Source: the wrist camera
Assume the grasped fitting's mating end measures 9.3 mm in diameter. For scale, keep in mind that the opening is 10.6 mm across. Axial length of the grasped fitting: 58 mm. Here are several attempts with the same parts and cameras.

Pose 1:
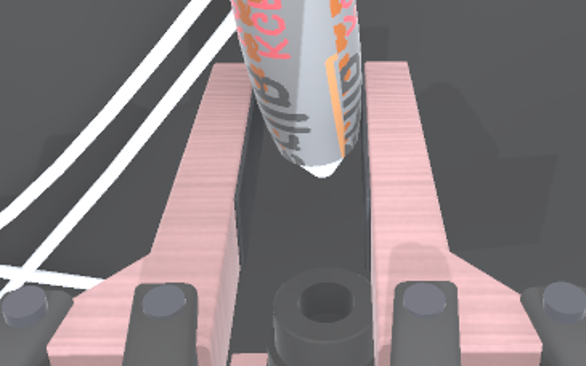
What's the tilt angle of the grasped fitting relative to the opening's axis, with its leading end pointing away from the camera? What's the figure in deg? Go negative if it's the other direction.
11
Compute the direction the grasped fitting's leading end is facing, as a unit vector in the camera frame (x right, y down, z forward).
[0.12, 0.81, 0.57]

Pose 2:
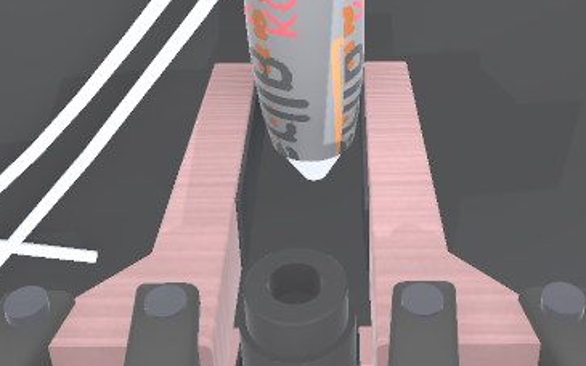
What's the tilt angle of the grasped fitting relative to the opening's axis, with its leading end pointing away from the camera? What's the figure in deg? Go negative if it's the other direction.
0
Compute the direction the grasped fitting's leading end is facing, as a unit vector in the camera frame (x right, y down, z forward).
[0.04, 0.88, 0.46]

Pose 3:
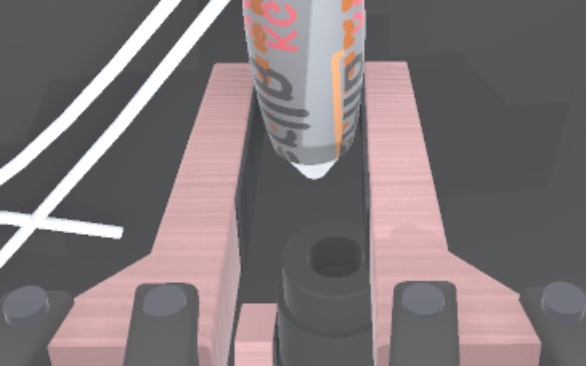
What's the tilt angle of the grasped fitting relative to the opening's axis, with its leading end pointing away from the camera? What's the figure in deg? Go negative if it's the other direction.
5
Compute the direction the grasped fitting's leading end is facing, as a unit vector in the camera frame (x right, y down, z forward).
[0.04, 0.84, 0.54]

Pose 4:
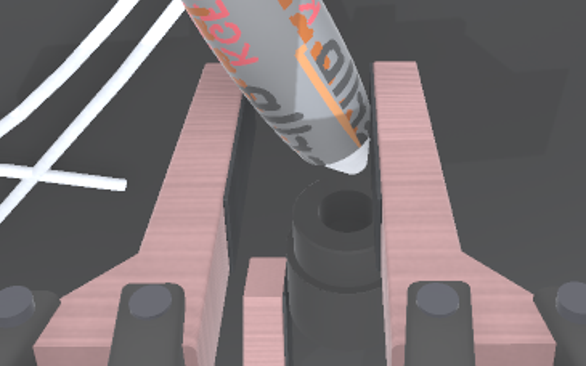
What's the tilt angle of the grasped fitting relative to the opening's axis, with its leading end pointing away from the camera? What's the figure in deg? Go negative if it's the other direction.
1
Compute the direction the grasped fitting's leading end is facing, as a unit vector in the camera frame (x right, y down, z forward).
[0.44, 0.76, 0.47]

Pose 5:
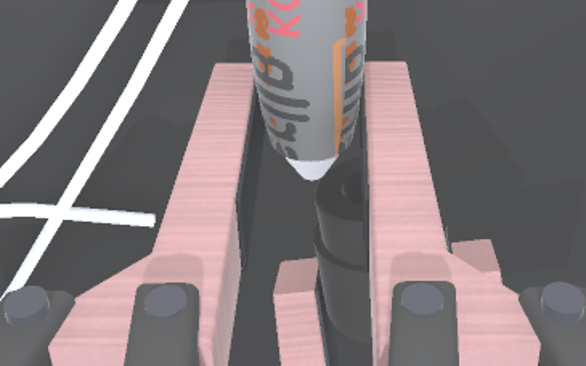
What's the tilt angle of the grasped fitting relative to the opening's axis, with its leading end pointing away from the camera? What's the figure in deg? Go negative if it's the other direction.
5
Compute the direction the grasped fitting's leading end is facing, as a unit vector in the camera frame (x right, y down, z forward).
[0.01, 0.89, 0.46]

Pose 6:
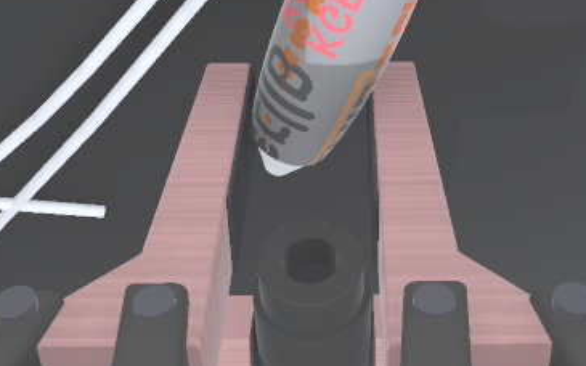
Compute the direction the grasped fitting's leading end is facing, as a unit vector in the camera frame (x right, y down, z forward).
[-0.34, 0.78, 0.52]

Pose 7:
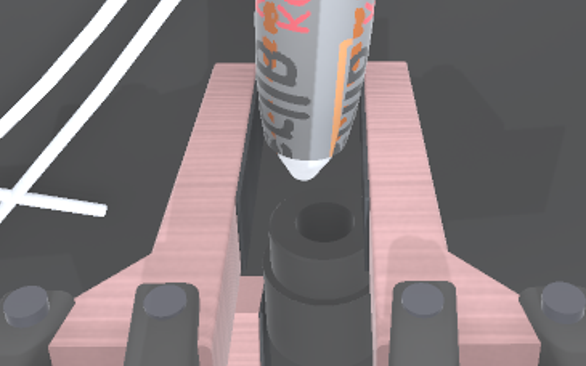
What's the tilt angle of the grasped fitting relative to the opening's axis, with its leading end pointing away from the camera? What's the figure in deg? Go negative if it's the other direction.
0
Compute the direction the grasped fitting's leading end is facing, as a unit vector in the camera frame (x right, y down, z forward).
[-0.07, 0.89, 0.44]
